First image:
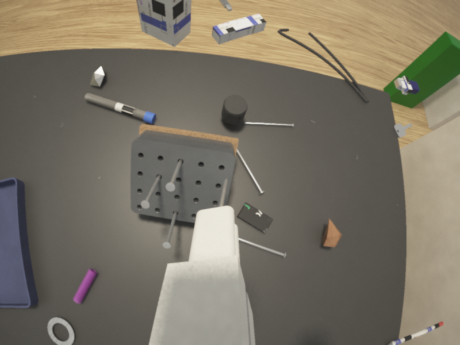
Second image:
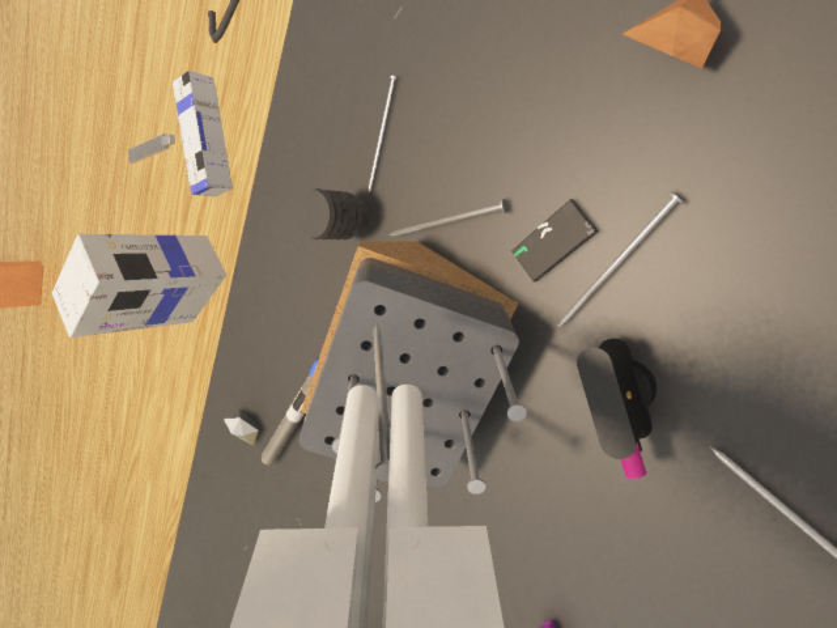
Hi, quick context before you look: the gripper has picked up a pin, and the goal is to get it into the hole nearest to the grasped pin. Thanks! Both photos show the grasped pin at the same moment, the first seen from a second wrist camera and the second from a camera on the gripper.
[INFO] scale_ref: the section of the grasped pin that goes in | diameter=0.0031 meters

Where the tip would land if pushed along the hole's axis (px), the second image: [380, 301]
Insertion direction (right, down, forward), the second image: [-0.01, -0.41, 0.91]
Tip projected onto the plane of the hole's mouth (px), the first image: [226, 167]
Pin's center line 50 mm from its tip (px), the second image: [383, 412]
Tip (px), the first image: [226, 178]
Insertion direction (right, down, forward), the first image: [-0.02, -0.41, 0.91]
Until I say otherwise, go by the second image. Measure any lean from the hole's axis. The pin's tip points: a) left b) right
a
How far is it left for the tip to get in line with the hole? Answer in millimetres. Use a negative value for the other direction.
-0.7
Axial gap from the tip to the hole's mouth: 22.9 mm
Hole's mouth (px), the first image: [221, 167]
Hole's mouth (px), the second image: [380, 310]
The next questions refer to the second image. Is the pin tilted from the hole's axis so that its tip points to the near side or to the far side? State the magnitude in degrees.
Near side, 7.0°
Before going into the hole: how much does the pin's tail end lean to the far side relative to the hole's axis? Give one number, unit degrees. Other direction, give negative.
7.0
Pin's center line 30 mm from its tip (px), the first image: [222, 200]
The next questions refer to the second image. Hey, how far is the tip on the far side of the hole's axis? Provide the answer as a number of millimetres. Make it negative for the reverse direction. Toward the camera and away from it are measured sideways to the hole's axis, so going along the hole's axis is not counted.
-4.3
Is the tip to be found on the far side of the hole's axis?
No
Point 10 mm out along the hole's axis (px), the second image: [379, 320]
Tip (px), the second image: [377, 324]
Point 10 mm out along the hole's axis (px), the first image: [221, 172]
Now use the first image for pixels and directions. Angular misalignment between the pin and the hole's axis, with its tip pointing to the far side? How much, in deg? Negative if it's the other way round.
-6.4
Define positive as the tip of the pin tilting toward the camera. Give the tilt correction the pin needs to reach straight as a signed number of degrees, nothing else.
-6.4
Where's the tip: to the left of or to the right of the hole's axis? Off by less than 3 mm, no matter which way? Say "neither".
Right
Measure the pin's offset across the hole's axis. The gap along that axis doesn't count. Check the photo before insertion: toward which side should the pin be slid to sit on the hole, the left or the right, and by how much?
The left, 4.2 mm
